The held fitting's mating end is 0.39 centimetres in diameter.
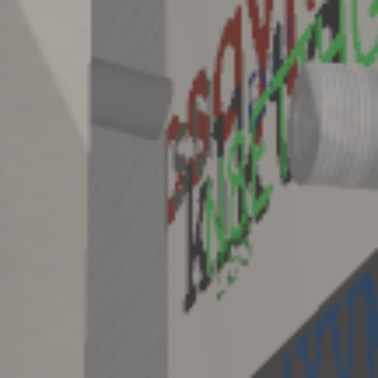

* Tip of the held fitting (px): [163, 110]
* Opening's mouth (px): [303, 123]
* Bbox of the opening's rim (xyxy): [293, 87, 314, 159]
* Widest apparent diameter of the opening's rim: 72 px
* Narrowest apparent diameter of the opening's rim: 19 px
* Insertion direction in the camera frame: [0.94, 0.08, 0.33]
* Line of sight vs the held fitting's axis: 80.5°
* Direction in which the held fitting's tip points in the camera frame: [0.92, 0.27, 0.29]
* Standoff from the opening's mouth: 0.0086 m
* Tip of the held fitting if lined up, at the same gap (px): [163, 113]
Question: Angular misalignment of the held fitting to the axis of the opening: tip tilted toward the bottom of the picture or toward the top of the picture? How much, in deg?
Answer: 11.2° down
